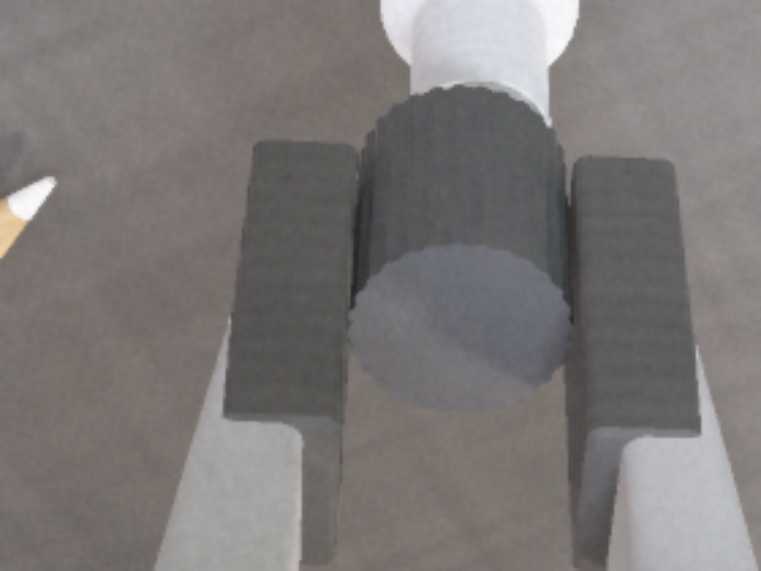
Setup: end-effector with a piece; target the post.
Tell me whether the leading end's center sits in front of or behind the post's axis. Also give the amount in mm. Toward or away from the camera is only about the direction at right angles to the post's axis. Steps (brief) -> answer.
Leading end at (462, 169), post at (479, 137)
Gap along the axis ≈ 4.7 mm
Pushed straight on, it lands at (463, 133)
Its miss has a component of 3.1 px toward the viewer
Scale that way ≈ 10.18 px/mm
Offset = 3.1 / 10.18 = 0.3 mm
Answer: 0.3 mm in front
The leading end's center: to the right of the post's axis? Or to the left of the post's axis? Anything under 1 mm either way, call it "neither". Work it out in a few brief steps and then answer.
Leading end at (462, 169), post at (479, 137)
Gap along the axis ≈ 4.7 mm
Pushed straight on, it lands at (463, 133)
Its miss has a component of 16.3 px to the left
Scale that way ≈ 12.61 px/mm
Offset = 16.3 / 12.61 = 1.3 mm
Answer: Left
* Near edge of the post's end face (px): (479, 78)
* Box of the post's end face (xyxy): [408, 78, 550, 193]
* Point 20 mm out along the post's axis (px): (479, 298)
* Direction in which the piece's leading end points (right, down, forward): [-0.05, -0.61, 0.79]
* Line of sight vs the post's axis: 36°
